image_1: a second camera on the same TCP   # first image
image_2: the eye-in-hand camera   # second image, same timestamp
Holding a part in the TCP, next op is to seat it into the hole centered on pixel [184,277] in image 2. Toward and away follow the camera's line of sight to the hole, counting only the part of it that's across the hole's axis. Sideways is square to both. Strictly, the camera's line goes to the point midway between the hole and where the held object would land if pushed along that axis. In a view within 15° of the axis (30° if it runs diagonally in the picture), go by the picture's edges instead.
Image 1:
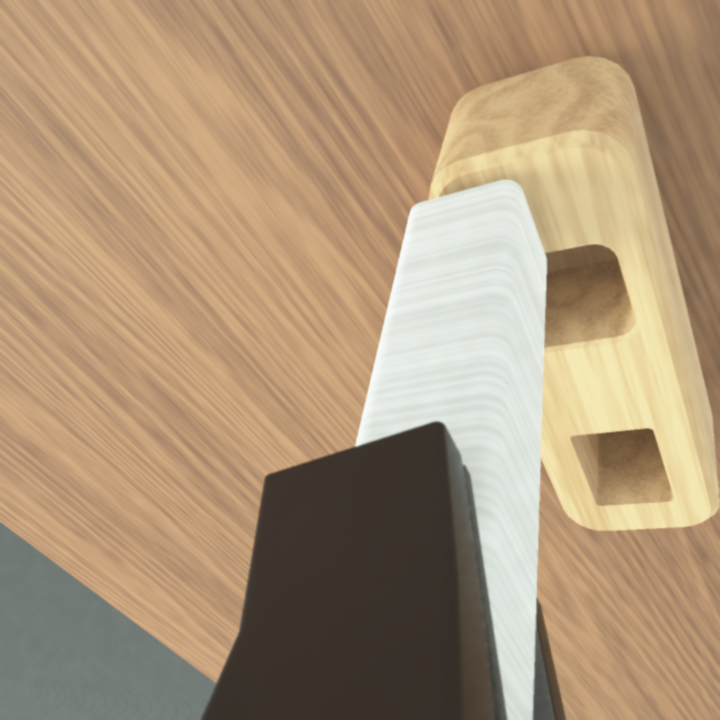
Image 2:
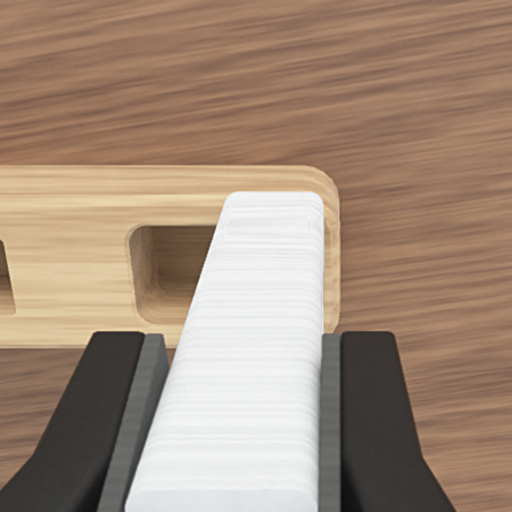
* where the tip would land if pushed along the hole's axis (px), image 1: (480, 229)
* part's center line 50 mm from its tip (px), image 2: (255, 367)
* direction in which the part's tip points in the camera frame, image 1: [0.17, -0.69, 0.70]
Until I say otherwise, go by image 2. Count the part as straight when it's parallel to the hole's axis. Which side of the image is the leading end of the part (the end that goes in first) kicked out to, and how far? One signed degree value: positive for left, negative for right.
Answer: 2°
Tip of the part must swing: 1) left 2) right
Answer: 2
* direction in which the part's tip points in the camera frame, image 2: [-0.01, -0.49, 0.87]
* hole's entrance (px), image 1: (564, 302)
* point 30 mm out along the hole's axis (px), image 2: (156, 340)
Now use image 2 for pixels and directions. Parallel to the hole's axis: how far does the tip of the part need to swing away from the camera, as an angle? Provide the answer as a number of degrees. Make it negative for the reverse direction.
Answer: 3
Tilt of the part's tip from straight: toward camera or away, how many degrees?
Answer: Toward, 3°
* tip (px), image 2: (275, 238)
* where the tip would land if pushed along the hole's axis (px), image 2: (276, 234)
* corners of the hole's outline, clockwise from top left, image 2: (125, 226), (235, 226), (240, 326), (137, 326)
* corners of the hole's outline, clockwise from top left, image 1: (486, 267), (612, 242), (639, 336), (522, 353)
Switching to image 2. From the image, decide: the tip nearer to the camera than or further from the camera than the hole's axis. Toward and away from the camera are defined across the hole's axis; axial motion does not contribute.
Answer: nearer
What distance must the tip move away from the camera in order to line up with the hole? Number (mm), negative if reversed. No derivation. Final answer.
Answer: 15.6
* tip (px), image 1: (478, 238)
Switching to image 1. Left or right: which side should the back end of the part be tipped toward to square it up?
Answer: Left
